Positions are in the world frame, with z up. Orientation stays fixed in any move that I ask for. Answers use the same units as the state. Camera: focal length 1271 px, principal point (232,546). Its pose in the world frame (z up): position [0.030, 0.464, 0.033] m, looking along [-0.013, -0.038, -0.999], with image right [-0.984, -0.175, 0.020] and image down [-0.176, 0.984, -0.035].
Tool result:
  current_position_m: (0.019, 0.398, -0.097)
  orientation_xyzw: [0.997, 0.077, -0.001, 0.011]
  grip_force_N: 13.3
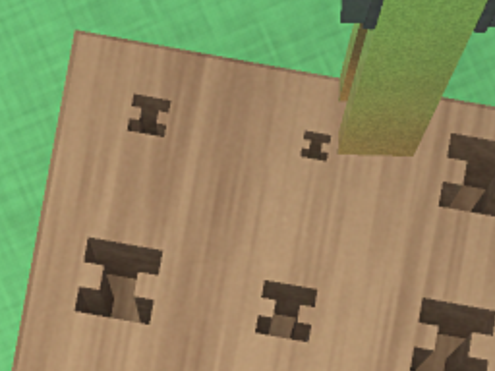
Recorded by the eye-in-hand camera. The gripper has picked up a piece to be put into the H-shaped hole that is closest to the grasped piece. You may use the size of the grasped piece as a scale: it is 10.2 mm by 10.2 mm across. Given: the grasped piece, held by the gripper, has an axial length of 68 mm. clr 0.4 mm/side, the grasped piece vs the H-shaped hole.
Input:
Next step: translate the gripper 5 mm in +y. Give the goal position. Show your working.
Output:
Now at (0.019, 0.398, -0.097)
Move by (0.000, 0.005, 0.000)
x: 0.019 + 0.000 = 0.019
y: 0.398 + 0.005 = 0.403
z: -0.097 + 0.000 = -0.097
=> (0.019, 0.403, -0.097)
